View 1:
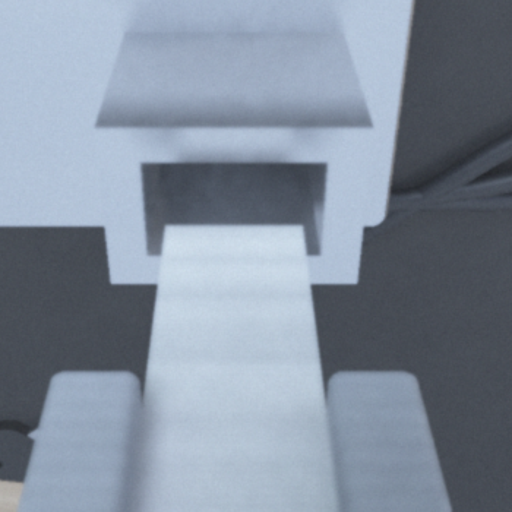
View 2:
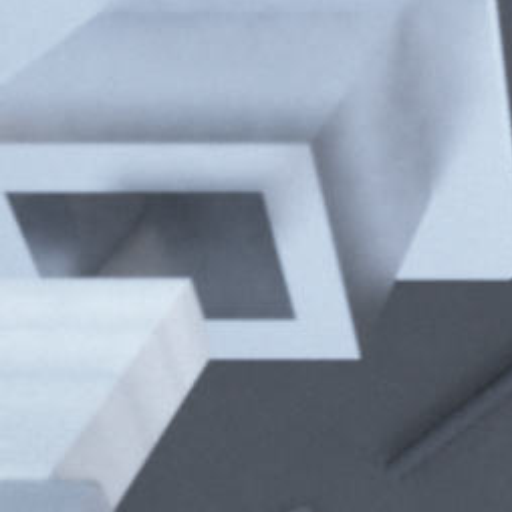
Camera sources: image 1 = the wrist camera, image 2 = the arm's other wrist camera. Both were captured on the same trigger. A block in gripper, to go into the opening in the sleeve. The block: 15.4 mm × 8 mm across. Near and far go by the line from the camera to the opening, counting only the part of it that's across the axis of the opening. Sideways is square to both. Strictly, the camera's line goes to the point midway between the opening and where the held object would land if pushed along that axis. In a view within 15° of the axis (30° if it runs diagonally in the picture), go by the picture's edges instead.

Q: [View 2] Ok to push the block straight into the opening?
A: Yes. It's lined up and straight, so slide it straight in.
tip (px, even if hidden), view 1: [234, 246]
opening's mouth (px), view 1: [234, 210]
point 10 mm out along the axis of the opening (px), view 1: [234, 277]
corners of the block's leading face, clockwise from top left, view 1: [174, 226], [293, 226], [291, 266], [176, 266]
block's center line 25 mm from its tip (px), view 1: [234, 487]
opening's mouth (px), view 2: [155, 258]
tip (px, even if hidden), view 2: [116, 307]
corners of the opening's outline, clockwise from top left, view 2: [3, 191], [262, 191], [297, 320], [57, 320]
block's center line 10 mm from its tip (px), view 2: [33, 413]
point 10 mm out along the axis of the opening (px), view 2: [83, 349]
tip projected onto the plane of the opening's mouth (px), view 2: [155, 258]
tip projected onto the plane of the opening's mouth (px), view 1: [234, 210]
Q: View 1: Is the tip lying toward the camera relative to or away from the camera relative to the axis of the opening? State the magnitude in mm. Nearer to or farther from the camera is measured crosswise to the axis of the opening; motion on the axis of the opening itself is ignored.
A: 0.0 mm
